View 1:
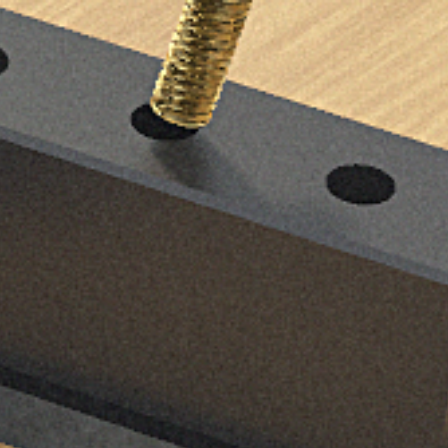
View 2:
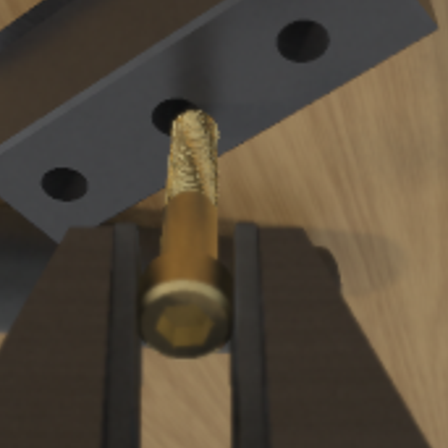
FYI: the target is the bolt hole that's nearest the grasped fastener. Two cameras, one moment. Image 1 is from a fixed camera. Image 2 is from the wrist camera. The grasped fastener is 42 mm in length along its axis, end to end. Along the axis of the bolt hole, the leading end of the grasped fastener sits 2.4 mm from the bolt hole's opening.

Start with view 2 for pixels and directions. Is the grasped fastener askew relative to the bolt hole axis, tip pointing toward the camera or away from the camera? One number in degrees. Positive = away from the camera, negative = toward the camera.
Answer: 15
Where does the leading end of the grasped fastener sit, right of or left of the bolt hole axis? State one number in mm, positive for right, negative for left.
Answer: 2.4
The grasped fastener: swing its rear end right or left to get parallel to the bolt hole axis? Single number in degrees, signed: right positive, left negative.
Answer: 1
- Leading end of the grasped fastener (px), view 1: x=179, y=113
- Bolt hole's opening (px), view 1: x=165, y=121
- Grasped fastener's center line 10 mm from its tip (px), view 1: x=213, y=18
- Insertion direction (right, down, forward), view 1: [-0.08, 0.73, 0.67]
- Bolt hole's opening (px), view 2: x=176, y=117
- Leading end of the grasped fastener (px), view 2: x=195, y=130
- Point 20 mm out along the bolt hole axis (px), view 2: x=173, y=230
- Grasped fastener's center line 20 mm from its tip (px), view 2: x=191, y=208
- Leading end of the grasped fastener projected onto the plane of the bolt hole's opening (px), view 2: x=195, y=117
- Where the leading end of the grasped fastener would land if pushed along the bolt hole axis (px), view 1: x=177, y=135
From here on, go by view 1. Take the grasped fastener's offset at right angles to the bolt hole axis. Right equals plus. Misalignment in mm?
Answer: 1.2 mm
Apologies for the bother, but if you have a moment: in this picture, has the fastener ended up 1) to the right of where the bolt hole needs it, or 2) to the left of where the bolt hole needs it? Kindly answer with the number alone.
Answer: 1
